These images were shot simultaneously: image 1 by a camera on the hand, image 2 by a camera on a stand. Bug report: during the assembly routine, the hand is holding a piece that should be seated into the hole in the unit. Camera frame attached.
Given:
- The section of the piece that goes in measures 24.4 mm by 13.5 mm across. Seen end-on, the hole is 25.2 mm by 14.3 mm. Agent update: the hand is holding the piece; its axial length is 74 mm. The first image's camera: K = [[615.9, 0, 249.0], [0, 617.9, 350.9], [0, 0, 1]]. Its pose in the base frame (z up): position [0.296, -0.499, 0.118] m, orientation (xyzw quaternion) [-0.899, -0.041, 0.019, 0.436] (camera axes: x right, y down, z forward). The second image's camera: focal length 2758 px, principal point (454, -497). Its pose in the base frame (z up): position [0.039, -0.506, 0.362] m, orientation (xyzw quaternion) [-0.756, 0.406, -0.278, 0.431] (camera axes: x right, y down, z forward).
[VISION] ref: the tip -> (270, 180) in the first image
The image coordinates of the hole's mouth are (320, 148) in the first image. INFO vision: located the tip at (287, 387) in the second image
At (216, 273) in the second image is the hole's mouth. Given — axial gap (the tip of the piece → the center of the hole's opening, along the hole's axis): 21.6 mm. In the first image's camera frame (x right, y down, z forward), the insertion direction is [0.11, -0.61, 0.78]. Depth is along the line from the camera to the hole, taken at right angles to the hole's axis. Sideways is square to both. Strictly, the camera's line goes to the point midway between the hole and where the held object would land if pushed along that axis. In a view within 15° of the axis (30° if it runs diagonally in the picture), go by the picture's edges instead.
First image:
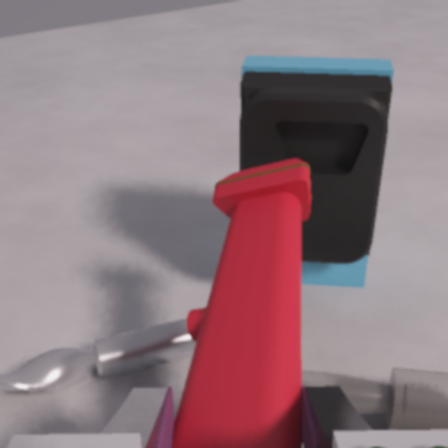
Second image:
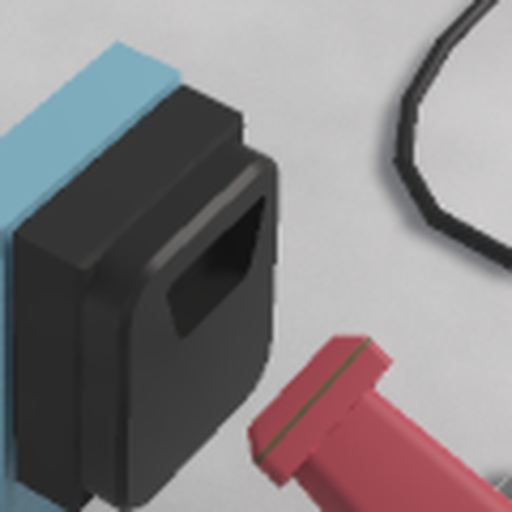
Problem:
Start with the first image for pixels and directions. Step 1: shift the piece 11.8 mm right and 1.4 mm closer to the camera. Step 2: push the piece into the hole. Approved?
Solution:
No. Swing the piece's rear end 24 degrees closer to the camera, pivoting on its tip. Twist it 21 degrees clockwise, as seen from its rear end. Then make that move, and push it straight in.
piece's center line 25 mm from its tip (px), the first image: (259, 261)
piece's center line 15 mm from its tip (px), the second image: (362, 461)
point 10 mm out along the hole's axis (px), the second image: (269, 301)
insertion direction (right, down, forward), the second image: [-0.85, -0.30, 0.44]
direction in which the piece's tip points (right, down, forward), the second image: [-0.74, -0.64, 0.23]
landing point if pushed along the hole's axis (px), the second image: (168, 323)
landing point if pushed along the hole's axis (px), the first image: (276, 149)
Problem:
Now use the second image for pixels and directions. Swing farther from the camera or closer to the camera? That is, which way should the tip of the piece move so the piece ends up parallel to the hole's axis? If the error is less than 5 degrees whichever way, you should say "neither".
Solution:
farther
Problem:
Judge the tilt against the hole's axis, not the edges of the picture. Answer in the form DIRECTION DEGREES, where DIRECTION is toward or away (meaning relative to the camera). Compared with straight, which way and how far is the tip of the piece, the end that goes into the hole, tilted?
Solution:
toward 18
